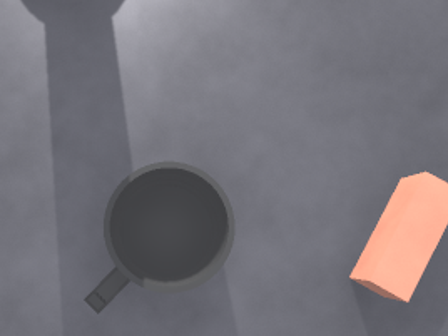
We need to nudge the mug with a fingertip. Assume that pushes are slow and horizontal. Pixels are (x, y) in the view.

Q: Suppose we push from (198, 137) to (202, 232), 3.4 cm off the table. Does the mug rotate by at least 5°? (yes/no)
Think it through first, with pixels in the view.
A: In the view, it goes mostly down.
The center of mass is at (160, 236).
The push's line passes right of the center of mass.
Pushing down, right of the center of mass, turns it clockwise.
Answer: yes
